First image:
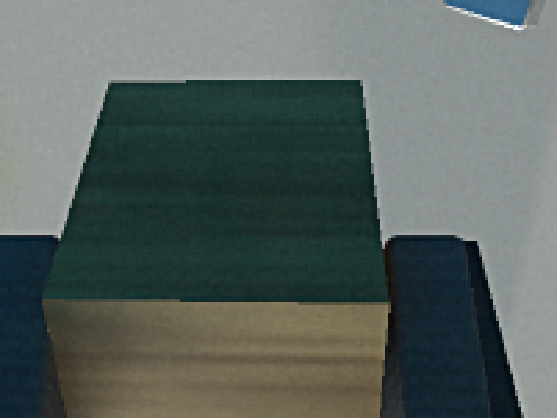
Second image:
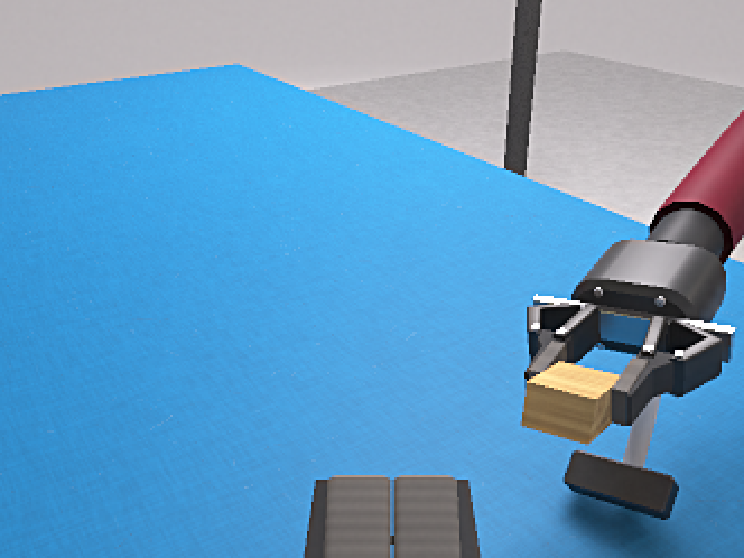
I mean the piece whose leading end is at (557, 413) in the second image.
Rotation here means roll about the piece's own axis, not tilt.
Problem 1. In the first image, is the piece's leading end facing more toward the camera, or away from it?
away
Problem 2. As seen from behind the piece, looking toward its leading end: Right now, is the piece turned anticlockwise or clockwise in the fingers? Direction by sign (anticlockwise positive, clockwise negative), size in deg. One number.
+2
